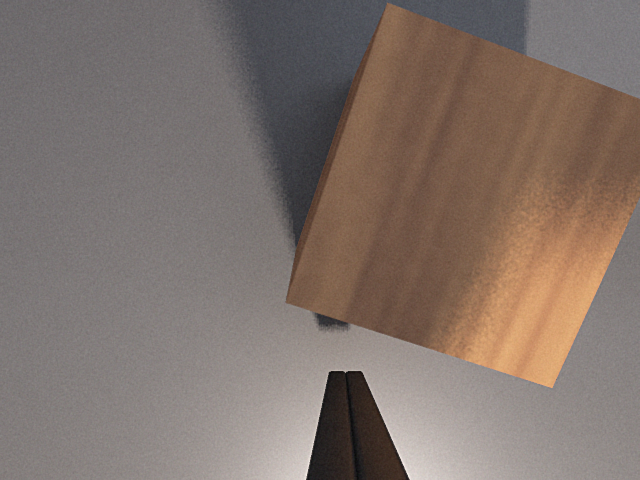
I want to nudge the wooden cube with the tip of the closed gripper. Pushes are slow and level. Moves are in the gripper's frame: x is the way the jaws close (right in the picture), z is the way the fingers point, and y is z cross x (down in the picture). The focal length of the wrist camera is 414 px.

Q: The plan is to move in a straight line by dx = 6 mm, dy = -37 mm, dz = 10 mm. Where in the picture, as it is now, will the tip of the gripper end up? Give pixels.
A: [367, 254]

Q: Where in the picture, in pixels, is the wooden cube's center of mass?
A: [432, 200]

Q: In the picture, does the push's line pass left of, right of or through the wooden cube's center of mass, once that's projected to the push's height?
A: Left of it

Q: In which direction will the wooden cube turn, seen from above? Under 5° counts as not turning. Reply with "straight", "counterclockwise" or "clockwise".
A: clockwise
